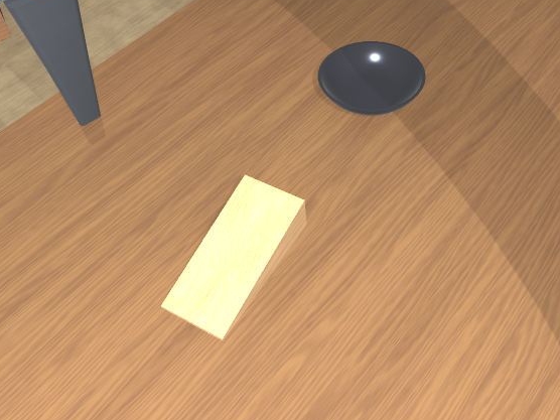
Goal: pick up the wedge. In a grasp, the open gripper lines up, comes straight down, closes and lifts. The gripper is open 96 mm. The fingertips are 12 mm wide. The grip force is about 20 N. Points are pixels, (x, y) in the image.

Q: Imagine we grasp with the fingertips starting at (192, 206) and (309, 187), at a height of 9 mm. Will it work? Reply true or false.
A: false
